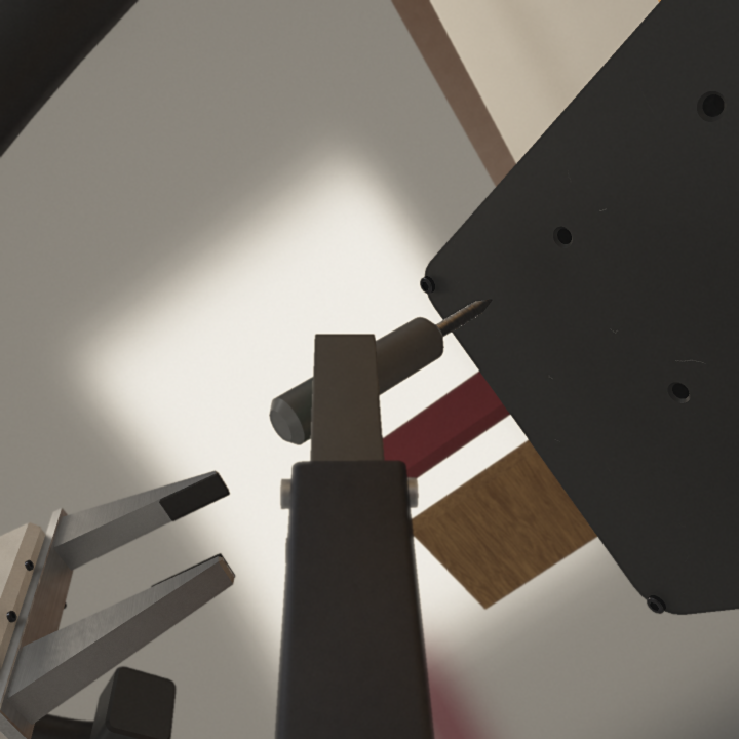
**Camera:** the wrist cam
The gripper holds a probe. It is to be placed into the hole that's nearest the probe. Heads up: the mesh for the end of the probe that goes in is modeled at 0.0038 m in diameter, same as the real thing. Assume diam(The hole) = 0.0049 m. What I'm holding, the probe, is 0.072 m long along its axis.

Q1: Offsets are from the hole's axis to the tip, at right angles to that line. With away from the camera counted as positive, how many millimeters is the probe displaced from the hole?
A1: 6 mm
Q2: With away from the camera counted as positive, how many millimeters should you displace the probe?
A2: -6 mm
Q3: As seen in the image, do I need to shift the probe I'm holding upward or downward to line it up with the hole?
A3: upward
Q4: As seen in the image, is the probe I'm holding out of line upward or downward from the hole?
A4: downward
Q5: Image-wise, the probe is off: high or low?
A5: Low
